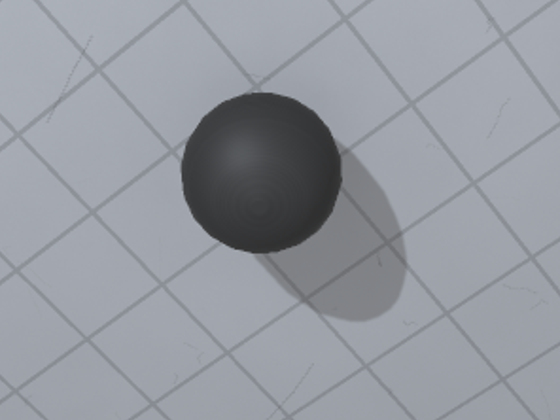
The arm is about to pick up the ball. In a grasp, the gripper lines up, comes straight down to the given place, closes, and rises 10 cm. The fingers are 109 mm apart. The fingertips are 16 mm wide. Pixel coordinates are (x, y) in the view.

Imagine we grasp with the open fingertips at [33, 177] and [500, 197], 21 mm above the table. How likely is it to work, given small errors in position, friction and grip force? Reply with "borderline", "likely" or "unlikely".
likely
